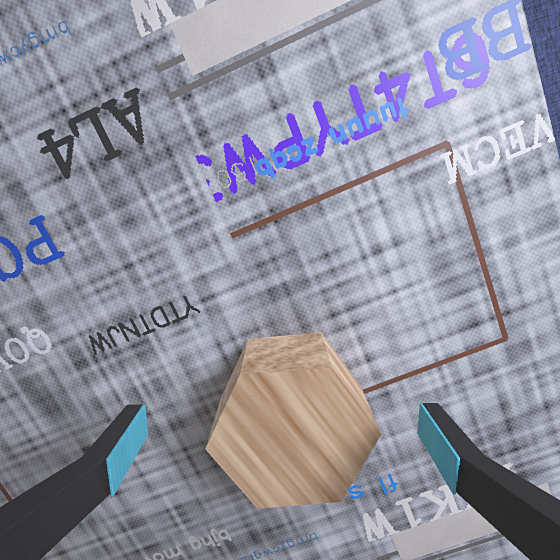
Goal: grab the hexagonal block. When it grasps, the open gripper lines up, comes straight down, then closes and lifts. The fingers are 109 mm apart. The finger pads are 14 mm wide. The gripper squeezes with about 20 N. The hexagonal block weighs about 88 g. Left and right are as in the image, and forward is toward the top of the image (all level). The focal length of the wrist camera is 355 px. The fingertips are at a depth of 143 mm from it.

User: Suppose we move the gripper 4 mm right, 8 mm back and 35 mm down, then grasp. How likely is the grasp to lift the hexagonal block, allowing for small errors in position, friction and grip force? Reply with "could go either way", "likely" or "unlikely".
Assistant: likely
